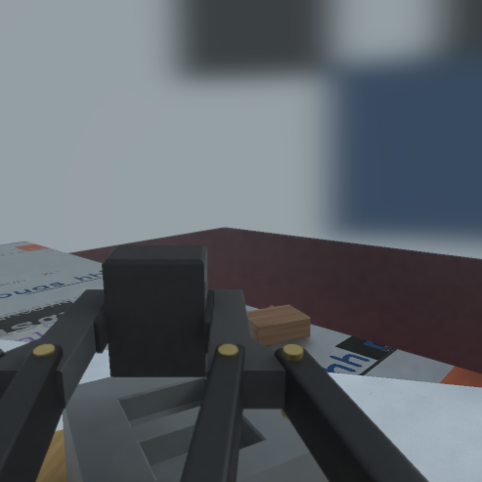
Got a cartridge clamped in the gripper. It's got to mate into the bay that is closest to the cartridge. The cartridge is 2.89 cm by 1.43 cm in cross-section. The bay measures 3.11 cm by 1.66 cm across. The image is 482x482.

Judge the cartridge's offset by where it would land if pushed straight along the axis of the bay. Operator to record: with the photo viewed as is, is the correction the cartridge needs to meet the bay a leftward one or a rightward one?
Rightward
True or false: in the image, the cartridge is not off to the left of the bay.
False
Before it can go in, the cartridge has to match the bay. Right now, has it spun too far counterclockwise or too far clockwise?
clockwise
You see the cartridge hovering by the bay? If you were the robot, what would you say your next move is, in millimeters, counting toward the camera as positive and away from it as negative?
-4.7 mm
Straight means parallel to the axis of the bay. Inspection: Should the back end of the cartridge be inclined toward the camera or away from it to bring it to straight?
The back end should be inclined 8° away from the camera.
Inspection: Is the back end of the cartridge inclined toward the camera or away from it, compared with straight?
The back end is inclined 8° toward the camera.
